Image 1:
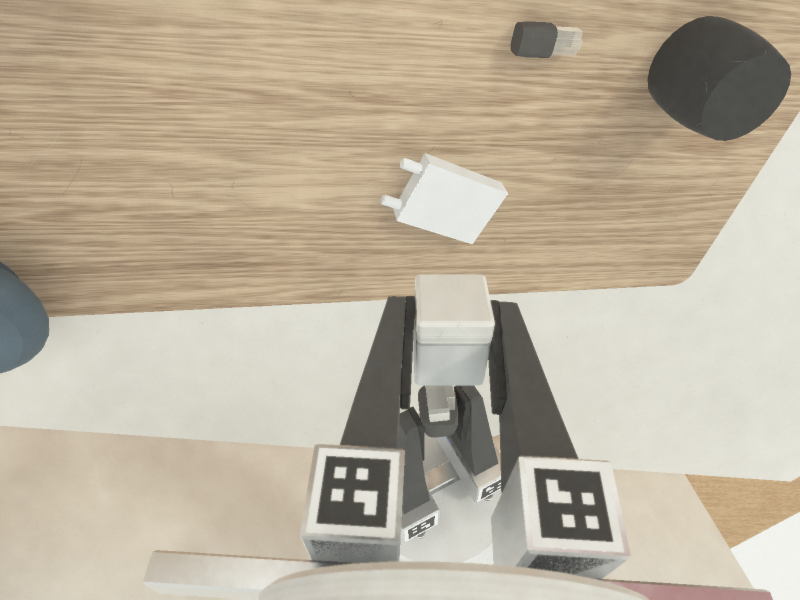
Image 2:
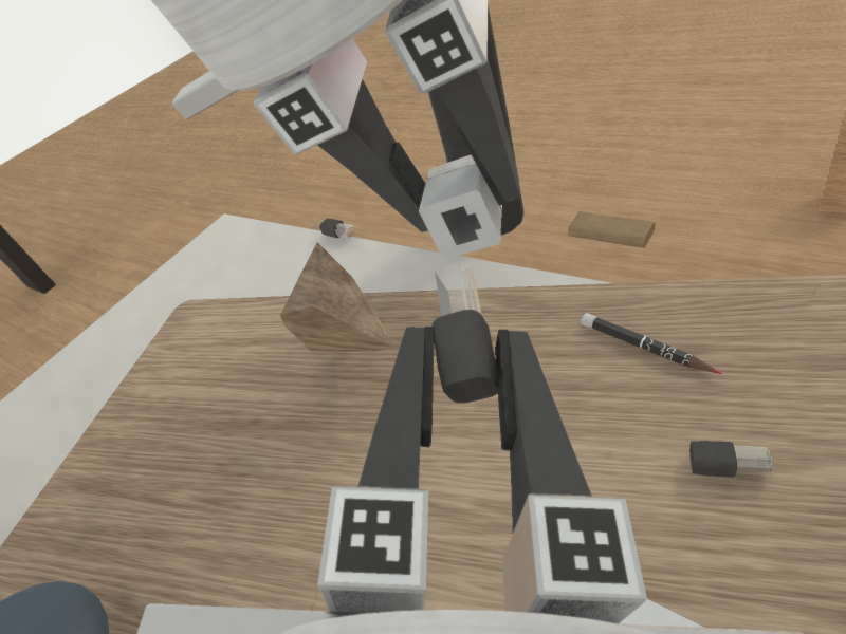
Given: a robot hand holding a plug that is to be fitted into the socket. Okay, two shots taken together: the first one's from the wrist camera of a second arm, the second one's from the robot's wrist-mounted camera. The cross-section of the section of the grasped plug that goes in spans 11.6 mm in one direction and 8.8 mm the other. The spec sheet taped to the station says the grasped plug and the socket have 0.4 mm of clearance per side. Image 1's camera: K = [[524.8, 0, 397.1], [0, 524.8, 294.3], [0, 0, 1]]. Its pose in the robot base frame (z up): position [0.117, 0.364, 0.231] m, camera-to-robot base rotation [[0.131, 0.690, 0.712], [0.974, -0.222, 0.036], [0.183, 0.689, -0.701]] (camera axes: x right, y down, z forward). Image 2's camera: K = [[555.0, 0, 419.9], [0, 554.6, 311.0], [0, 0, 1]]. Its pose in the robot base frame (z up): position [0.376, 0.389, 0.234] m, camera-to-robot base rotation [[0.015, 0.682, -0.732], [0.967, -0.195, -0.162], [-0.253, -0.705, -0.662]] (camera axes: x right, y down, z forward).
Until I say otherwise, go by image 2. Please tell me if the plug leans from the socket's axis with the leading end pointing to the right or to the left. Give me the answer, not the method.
Left
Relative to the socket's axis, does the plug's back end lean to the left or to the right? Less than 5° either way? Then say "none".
Right
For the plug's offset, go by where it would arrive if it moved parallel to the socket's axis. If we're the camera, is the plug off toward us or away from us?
away from us
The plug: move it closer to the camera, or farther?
Closer
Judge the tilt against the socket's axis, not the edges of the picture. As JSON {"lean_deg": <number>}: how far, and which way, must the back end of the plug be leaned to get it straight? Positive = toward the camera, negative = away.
{"lean_deg": 15}
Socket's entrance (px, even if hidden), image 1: (446, 357)
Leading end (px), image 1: (436, 391)
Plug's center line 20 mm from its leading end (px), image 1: (438, 408)
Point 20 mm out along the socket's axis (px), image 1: (442, 399)
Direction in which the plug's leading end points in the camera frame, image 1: [-0.09, -0.46, -0.89]
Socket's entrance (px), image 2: (460, 226)
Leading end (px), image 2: (452, 277)
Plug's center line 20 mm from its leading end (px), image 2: (463, 341)
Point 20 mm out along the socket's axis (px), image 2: (453, 268)
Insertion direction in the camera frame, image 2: [0.13, -0.68, 0.72]
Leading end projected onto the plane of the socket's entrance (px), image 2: (459, 235)
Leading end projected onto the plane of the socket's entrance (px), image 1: (440, 349)
